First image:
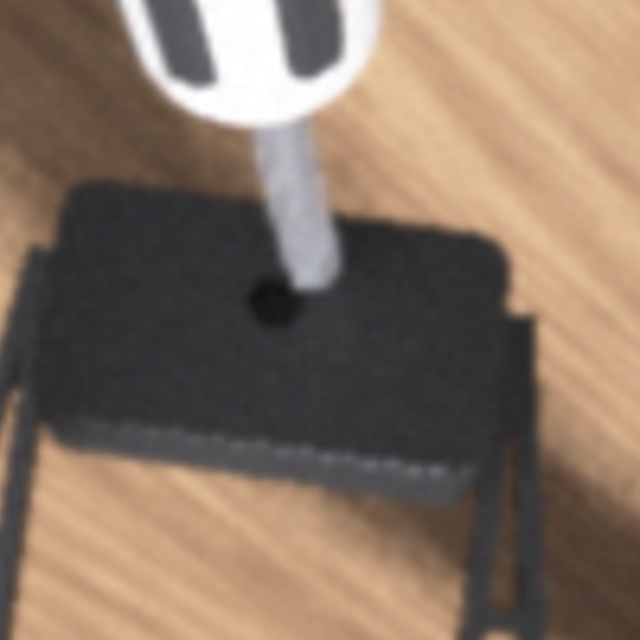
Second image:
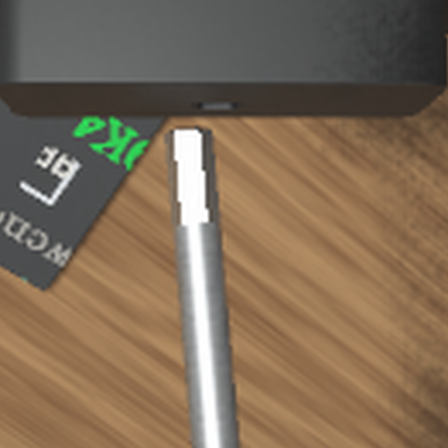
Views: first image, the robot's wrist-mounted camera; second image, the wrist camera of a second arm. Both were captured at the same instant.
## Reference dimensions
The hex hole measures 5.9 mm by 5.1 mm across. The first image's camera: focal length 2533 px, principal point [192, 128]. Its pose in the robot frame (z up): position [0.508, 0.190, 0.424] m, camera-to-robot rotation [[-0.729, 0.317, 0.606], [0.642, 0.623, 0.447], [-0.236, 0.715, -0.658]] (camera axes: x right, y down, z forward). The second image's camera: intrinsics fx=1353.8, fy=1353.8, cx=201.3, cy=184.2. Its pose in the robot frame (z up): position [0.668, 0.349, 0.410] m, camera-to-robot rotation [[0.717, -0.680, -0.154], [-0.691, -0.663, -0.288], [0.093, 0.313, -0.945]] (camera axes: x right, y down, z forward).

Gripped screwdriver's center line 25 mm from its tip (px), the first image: [295, 185]
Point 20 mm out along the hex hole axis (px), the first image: [278, 243]
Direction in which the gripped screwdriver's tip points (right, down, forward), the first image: [0.11, 0.33, 0.94]

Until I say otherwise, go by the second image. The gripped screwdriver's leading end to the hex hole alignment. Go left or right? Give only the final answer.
Right

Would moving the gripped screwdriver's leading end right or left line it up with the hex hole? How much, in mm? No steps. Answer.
Right, 3.1 mm
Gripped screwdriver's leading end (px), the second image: [188, 130]

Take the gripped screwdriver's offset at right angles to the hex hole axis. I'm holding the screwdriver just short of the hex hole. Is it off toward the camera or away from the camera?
It's off away from the camera.

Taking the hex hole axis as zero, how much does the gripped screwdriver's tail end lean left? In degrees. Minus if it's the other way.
-5

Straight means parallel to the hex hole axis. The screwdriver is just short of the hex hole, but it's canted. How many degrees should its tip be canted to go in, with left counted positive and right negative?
-5°

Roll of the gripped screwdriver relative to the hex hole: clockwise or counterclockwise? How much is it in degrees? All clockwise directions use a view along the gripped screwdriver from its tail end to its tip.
Can't tell exactly from this view: somewhere between 4° clockwise and 25° counterclockwise. I'd look again from closer, or from another side.
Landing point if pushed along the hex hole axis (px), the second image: [188, 110]
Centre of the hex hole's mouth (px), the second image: [217, 105]
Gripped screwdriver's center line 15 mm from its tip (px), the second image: [200, 272]
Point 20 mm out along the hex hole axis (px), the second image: [217, 299]
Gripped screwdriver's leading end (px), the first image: [313, 267]
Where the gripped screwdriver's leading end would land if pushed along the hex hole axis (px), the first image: [312, 273]
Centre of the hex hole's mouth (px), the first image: [275, 301]
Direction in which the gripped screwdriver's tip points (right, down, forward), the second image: [-0.09, -0.99, 0.09]

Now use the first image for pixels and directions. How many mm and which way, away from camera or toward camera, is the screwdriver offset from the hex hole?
3.1 mm away from the camera.
